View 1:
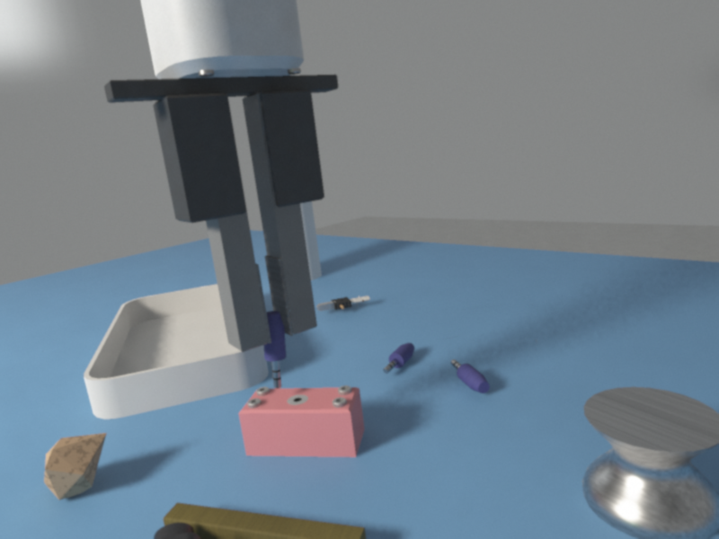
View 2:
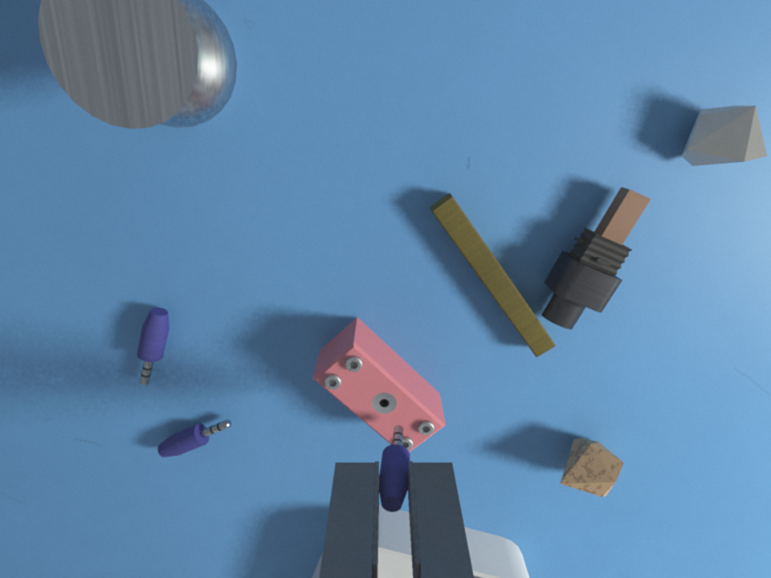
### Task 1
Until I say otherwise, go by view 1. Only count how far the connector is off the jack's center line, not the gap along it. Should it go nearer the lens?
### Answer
Yes

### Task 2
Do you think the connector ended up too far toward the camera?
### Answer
No

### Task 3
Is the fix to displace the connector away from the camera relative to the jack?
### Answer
No

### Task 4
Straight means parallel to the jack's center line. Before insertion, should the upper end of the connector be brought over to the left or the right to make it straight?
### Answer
left

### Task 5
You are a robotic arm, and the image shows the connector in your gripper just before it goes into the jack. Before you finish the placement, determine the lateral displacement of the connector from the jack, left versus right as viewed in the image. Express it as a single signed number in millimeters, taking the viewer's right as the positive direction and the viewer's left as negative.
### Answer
-7.7 mm

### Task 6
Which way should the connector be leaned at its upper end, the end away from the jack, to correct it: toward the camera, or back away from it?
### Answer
Toward the camera

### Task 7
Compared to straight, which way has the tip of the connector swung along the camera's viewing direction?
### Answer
Toward the camera
